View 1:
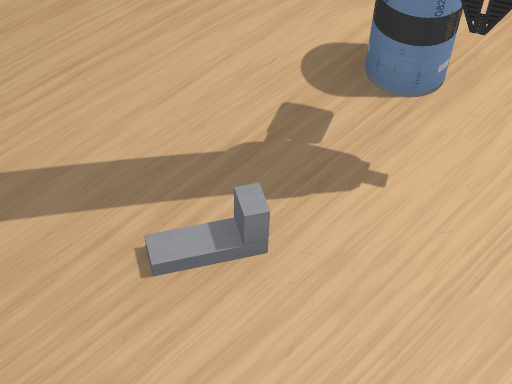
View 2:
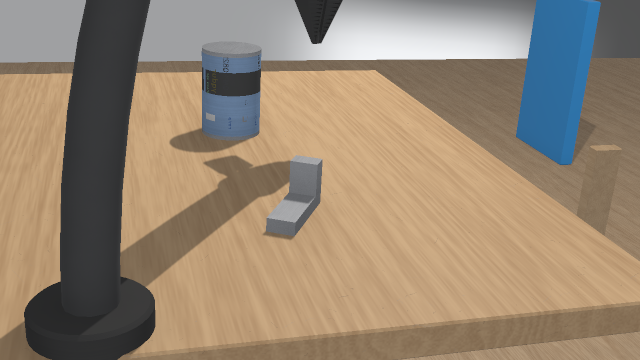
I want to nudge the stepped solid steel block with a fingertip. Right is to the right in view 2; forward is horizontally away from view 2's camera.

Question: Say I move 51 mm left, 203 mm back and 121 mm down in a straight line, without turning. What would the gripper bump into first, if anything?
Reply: Nothing
